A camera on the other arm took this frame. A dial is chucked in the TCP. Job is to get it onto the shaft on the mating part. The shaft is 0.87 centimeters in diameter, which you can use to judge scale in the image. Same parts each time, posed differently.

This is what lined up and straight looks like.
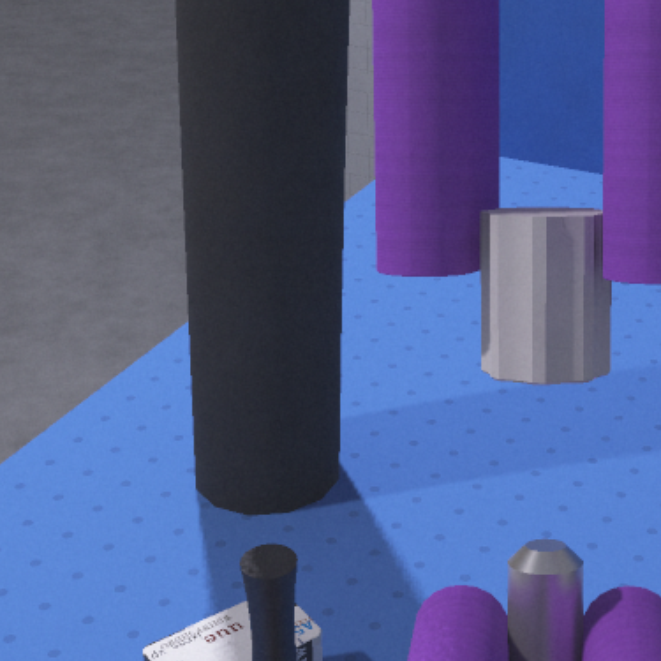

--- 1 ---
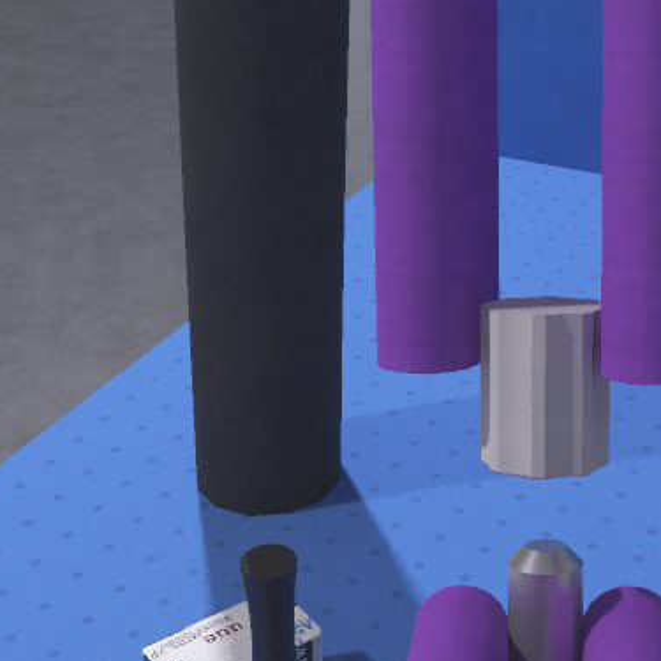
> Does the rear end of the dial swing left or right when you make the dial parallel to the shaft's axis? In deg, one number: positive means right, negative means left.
0.0

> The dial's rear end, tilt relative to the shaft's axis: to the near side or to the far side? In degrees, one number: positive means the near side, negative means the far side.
-0.1
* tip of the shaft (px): [545, 545]
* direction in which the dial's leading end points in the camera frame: [0.00, 0.99, 0.14]

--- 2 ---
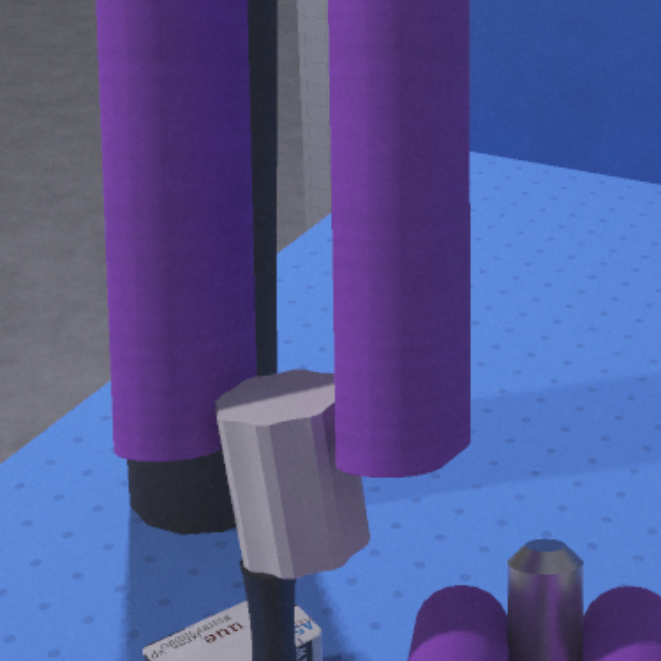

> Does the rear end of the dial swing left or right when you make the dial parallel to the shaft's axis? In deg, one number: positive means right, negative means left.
6.0

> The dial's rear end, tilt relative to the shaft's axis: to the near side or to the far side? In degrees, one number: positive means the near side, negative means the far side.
11.4
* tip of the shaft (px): [545, 545]
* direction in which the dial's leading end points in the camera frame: [0.09, 0.94, 0.34]

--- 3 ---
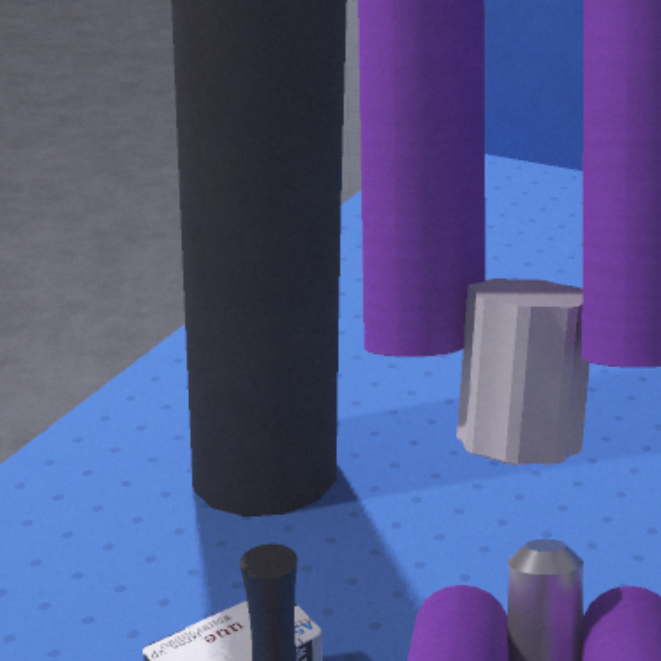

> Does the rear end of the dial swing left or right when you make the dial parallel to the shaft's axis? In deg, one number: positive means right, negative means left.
-4.7

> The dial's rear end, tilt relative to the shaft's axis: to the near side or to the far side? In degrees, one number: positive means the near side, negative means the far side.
4.8
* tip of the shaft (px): [545, 545]
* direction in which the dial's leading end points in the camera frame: [-0.08, 0.97, 0.22]

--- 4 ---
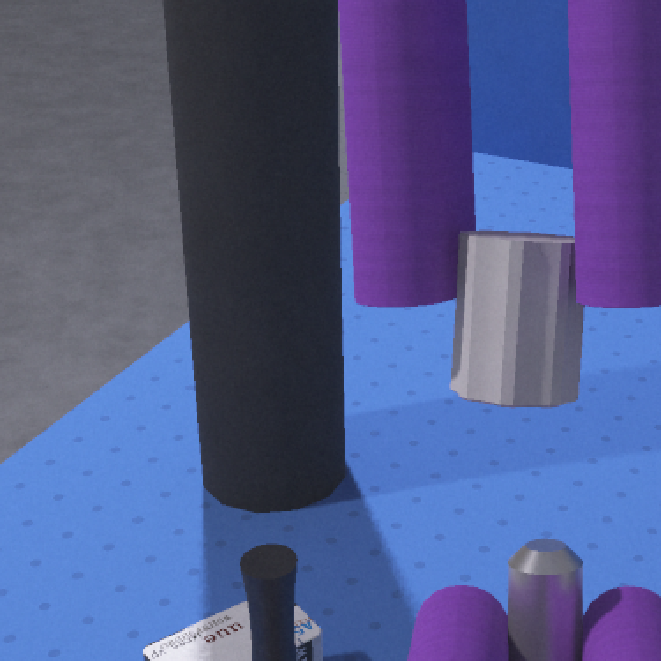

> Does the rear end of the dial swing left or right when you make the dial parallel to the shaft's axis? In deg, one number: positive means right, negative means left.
-3.7

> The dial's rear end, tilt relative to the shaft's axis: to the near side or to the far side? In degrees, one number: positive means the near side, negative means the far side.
-1.1
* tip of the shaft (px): [545, 545]
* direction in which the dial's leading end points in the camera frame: [-0.06, 0.99, 0.12]

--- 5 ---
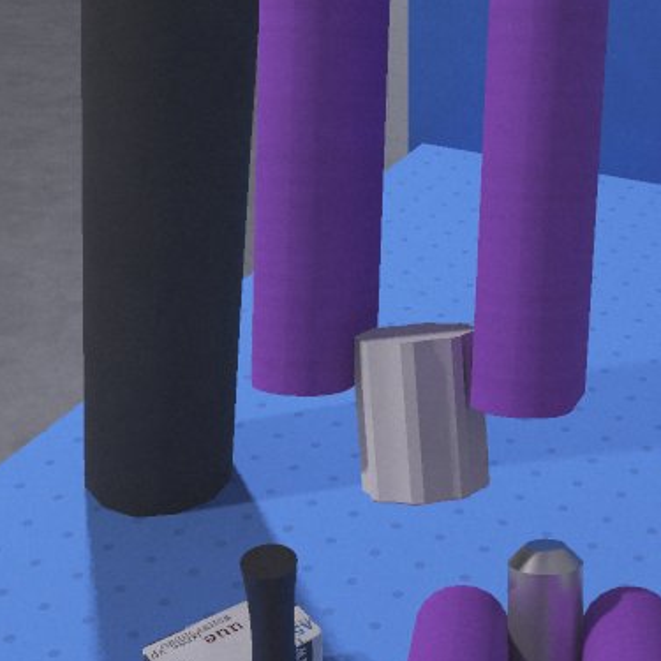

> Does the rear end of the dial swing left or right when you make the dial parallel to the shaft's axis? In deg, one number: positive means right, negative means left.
3.4

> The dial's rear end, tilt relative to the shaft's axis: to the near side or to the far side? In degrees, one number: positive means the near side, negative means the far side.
-1.1
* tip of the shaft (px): [545, 545]
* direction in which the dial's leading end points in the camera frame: [0.06, 0.99, 0.12]

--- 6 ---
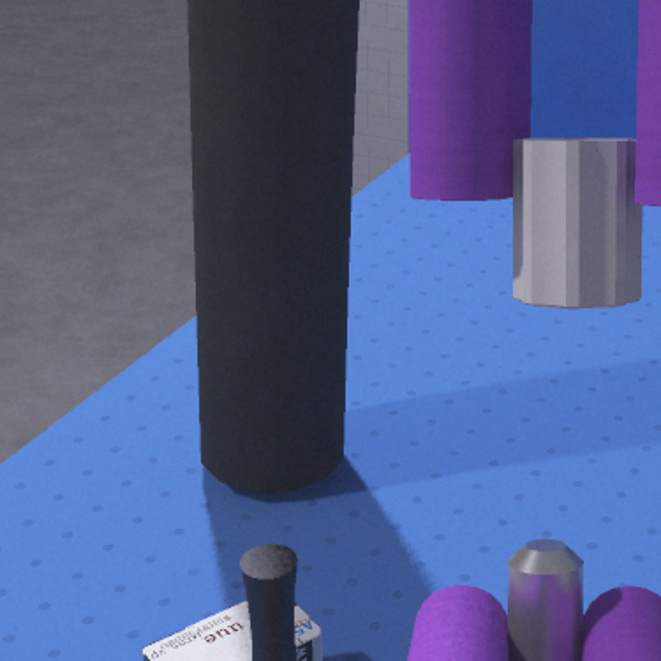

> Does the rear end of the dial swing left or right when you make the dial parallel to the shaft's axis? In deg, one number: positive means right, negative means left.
0.0

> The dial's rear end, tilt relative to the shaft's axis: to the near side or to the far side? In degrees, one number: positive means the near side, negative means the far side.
0.0
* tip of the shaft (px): [545, 545]
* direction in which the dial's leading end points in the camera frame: [0.00, 0.99, 0.14]

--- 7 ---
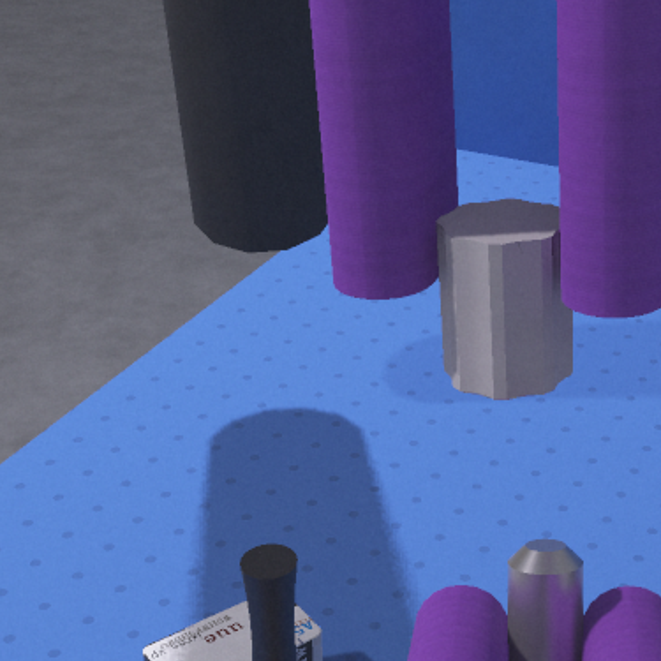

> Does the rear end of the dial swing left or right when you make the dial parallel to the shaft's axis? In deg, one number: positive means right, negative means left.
1.4

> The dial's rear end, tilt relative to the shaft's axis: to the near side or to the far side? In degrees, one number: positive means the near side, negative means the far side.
14.9
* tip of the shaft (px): [545, 545]
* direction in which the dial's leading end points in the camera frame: [0.03, 0.92, 0.39]
